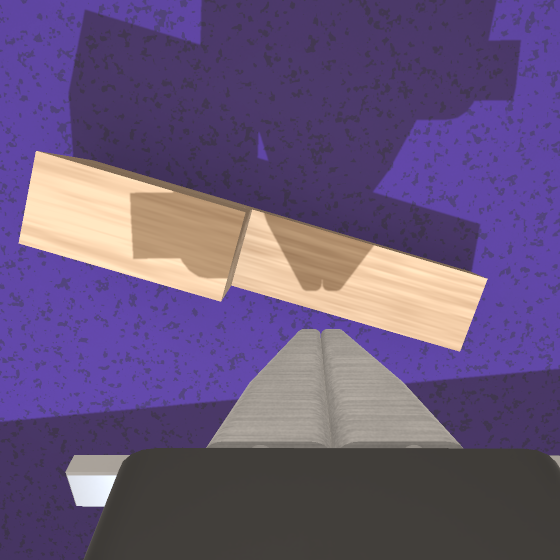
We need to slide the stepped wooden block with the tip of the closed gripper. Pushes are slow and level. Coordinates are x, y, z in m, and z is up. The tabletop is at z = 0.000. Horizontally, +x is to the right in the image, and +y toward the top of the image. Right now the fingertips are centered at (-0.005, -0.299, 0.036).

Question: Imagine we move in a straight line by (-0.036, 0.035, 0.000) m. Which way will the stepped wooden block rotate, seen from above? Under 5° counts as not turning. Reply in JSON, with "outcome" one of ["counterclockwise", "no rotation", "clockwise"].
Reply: {"outcome": "no rotation"}

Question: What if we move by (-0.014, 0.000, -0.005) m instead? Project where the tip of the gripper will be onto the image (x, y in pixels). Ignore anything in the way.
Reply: (278, 340)

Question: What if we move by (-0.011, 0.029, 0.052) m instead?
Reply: (286, 293)

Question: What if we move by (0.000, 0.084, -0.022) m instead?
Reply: (320, 99)

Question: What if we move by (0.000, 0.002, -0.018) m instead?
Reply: (317, 324)
